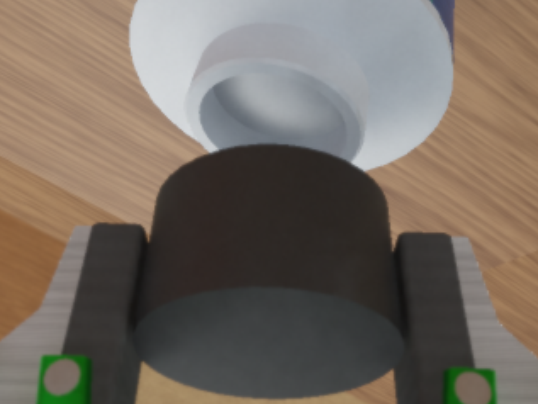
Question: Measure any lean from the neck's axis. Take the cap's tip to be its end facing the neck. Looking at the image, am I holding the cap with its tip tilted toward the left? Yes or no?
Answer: Yes

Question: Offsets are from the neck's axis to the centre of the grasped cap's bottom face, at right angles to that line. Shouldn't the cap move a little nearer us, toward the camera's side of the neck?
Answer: Yes

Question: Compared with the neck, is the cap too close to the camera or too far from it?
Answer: Too far

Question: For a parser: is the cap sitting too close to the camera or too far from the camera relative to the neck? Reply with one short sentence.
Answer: It is too far from the camera.

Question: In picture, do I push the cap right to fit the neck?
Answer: No

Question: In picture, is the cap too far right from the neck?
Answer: Yes
